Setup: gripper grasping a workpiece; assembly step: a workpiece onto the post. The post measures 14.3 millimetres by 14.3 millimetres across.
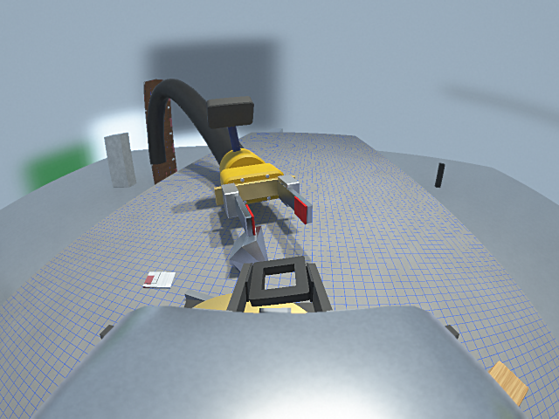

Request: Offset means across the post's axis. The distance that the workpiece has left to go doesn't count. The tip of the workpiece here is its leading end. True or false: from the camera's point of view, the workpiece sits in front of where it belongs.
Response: False
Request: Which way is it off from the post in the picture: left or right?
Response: Right
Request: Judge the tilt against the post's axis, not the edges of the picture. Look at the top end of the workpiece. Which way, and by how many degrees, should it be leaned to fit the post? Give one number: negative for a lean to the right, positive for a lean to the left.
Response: -10°
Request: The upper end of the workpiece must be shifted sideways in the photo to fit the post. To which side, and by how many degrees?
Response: Right, 10°
